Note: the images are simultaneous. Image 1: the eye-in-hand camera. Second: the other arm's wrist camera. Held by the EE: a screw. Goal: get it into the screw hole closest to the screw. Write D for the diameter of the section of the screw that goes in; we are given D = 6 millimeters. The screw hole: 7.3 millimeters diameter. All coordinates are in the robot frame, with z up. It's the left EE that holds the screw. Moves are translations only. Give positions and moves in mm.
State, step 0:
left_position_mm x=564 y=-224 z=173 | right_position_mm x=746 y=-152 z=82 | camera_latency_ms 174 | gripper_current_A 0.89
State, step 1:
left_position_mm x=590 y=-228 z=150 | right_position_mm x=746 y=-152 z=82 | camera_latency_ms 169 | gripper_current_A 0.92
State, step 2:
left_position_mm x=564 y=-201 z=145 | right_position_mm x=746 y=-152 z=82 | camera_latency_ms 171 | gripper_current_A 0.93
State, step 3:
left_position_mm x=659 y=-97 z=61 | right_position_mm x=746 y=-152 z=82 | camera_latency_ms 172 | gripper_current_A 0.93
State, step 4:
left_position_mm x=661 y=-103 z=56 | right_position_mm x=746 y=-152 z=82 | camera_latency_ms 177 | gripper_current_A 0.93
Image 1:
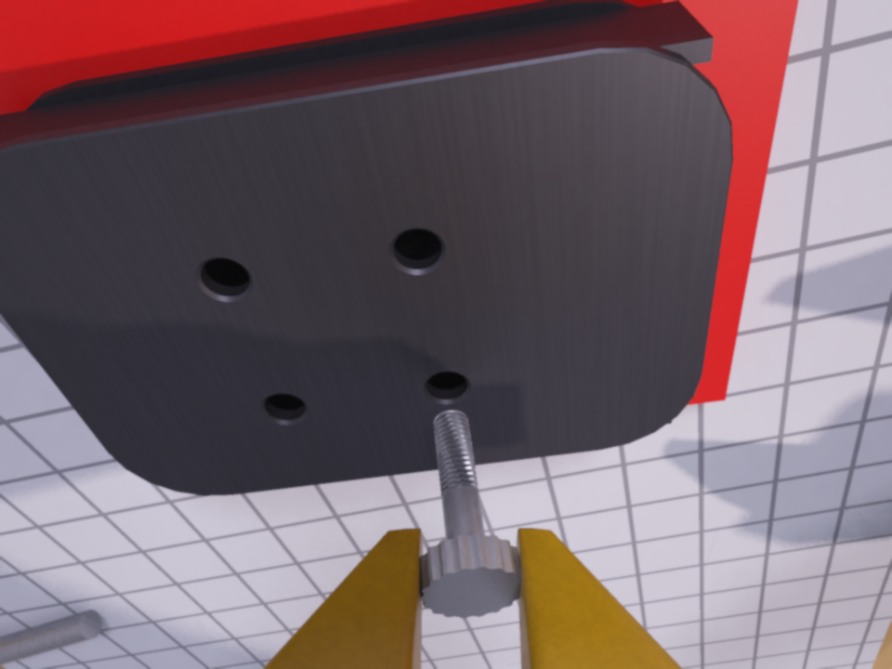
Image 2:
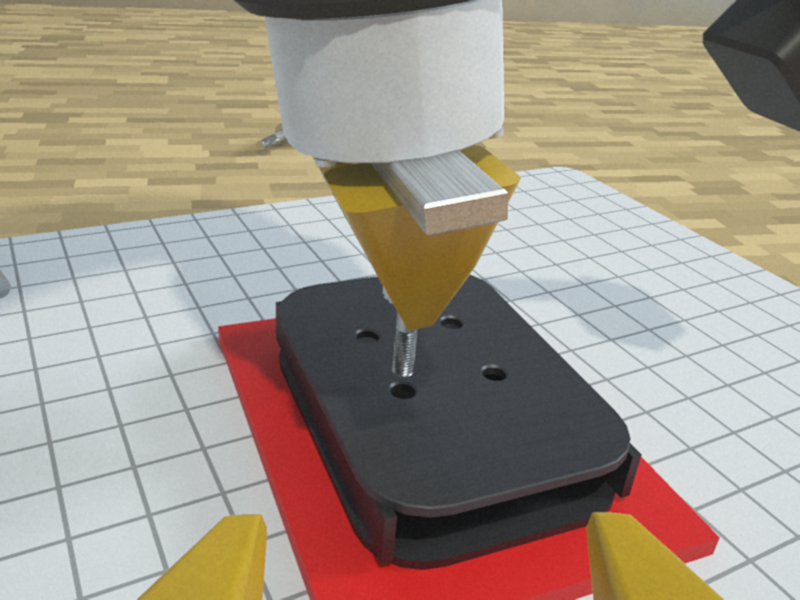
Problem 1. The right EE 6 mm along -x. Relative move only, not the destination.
x=-6 y=0 z=0
